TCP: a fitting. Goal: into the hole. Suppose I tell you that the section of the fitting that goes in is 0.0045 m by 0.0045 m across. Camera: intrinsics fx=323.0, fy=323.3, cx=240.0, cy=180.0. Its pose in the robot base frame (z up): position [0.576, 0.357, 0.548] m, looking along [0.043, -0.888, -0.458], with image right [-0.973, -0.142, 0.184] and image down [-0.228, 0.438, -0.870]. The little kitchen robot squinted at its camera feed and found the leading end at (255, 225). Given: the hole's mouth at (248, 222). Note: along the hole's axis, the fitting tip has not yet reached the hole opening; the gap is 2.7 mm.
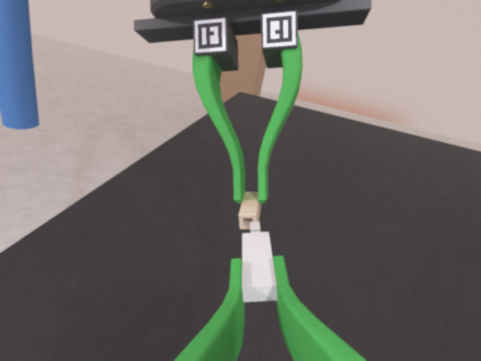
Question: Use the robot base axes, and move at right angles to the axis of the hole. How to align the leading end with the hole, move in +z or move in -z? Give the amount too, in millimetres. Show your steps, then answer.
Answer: Move right ≈ -3.7 mm, along [-1.00, 0.00, 0.04]
Move away from the camera ≈ 0.6 mm, along [-0.04, 0.02, -1.00]
z: -3.7 × 0.04 + 0.6 × -1.0 = -0.7 mm
Final answer: -z, 0.7 mm

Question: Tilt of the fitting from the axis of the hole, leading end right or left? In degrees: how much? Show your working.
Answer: Leading end at (255, 225)
30 mm back along its center line: (257, 261)
If it were straight, that would be at (247, 266)
The difference has a component of 8.6 px right
At about 2.52 px/mm, that's 8.6 / 2.52 = 3.4 mm
Its rear end leans asin(3.4 / 30) = 7° that way, so its leading end points left
Final answer: left, 7°

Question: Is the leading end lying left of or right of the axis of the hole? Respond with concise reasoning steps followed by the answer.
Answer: Leading end at (255, 225), hole at (248, 222)
Gap along the axis ≈ 2.7 mm
Pushed straight in, it lands at (255, 222)
Its miss has a component of 7.5 px right
Scale that way ≈ 2.04 px/mm
Offset = 7.5 / 2.04 = 3.7 mm
Final answer: right

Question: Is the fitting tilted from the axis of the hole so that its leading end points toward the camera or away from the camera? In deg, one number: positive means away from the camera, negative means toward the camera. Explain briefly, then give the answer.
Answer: If it were straight, the fitting would be seen about 34° from end-on
It's seen about 28° from end-on
Its rear end leans 34 - 28 = 6° toward the camera, so its leading end points away from the camera
Final answer: 6

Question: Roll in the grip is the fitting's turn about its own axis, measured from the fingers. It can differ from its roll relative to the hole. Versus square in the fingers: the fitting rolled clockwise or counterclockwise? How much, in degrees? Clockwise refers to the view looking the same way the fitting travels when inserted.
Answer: Can't tell exactly from this view: probably between 10° clockwise and 20° counterclockwise. A closer look or another angle would help.

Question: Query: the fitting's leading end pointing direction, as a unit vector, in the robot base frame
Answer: [0.11, -0.98, -0.14]

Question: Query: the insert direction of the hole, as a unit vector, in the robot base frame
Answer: [0.00, -1.00, -0.02]

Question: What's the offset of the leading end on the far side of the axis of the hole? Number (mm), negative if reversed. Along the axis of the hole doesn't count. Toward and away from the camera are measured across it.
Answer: -0.6

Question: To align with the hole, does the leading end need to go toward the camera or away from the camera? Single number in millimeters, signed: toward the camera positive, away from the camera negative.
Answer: -0.6

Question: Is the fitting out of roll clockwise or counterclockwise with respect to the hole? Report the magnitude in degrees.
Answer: Unclear from this view: probably between 21° clockwise and 9° counterclockwise. I'd look again from closer, or from another side.

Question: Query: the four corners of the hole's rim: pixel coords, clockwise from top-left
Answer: (242, 217), (252, 218), (253, 226), (243, 226)

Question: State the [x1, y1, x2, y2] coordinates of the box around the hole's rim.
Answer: [242, 217, 253, 226]

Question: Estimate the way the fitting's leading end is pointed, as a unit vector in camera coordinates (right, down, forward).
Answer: [0.01, -0.34, 0.94]
